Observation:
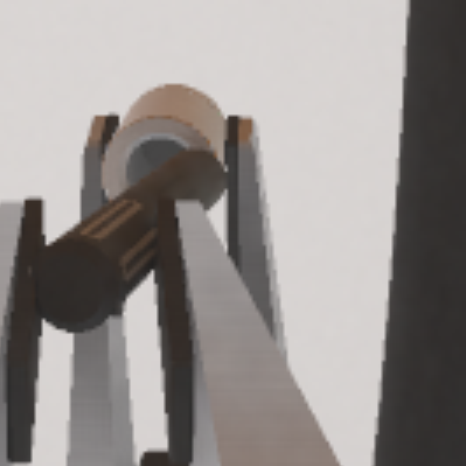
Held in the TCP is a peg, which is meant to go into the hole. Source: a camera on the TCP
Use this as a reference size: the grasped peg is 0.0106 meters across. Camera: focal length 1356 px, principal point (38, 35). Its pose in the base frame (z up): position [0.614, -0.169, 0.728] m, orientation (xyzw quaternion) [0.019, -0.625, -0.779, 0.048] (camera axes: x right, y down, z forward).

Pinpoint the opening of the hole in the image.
(160, 174)
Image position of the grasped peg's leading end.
(196, 177)
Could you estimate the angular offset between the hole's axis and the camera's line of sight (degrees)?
15 degrees
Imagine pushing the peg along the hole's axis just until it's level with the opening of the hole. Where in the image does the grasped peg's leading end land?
(197, 175)
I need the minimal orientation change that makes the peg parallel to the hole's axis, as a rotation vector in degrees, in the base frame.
[-5, -1, -6]
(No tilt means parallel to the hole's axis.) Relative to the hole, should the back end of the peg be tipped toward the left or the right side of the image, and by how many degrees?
Toward the right side, 6 degrees
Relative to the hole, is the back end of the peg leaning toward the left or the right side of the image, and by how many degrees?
Toward the left side, 6 degrees
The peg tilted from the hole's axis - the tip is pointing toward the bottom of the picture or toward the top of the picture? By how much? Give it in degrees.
Down, 5 degrees
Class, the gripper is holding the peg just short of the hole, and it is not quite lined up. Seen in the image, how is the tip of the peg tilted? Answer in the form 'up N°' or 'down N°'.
down 5°
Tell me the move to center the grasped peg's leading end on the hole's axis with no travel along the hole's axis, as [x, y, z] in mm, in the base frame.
[6.2, 1.8, 0.1]
